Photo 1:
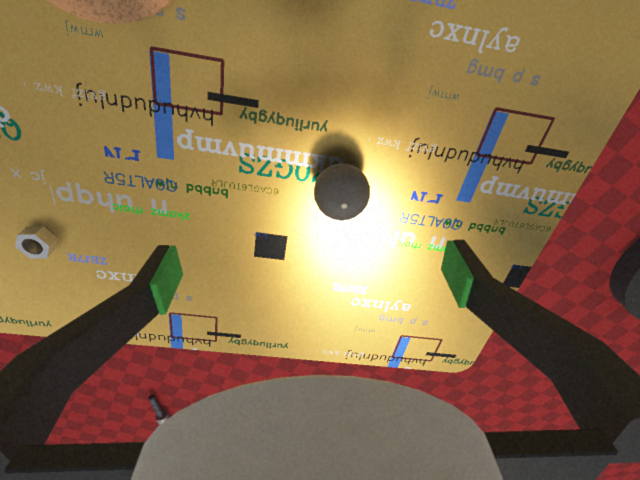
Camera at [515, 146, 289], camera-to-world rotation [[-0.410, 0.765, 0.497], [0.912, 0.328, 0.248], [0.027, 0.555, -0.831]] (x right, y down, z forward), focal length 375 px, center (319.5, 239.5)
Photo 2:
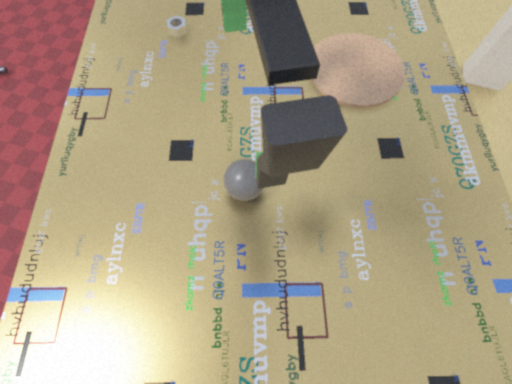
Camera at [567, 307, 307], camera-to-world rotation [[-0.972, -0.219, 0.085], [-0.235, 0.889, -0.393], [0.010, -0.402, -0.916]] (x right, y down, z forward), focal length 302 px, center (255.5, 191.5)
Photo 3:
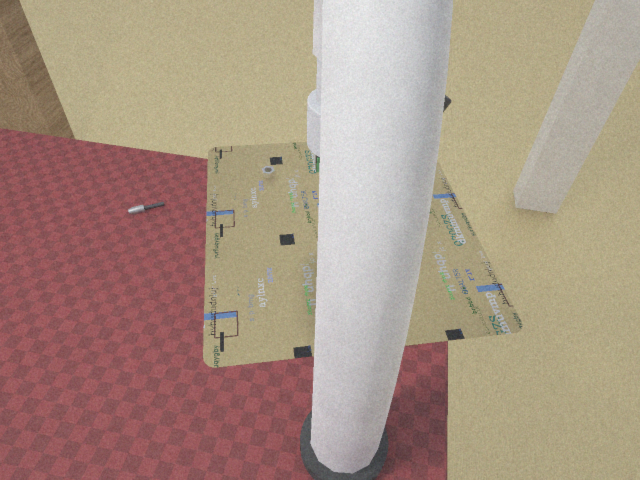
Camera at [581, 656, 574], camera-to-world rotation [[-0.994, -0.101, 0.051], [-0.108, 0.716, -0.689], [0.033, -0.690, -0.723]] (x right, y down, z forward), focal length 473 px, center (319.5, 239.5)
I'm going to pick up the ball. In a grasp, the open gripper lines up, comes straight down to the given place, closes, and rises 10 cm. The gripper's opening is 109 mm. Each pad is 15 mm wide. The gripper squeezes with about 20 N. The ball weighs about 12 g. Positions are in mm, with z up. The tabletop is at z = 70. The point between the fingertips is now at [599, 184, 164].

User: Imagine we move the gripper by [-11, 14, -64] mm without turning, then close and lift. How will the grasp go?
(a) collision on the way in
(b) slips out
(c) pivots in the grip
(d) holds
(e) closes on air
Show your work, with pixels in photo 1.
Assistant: Open fingertips: [243, 183] and [441, 180]
Their height above the table: 30 mm
Way in: clear.
The fingers overlap it by 3 mm from their tips.
They meet a corner or a slope.
That's too steep for friction to hold.
Answer: b

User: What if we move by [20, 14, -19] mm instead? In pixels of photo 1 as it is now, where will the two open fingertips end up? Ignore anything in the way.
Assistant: [211, 276] and [432, 271]

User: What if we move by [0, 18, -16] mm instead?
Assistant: [230, 251] and [465, 246]

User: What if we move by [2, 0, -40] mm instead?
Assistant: [201, 215] and [417, 211]

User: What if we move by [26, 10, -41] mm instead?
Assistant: [208, 256] and [408, 252]

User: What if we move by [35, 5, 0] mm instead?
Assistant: [174, 320] and [409, 314]

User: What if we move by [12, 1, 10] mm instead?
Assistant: [169, 296] and [436, 290]

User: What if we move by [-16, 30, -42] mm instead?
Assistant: [271, 204] and [486, 201]

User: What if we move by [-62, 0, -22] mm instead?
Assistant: [233, 102] and [519, 99]
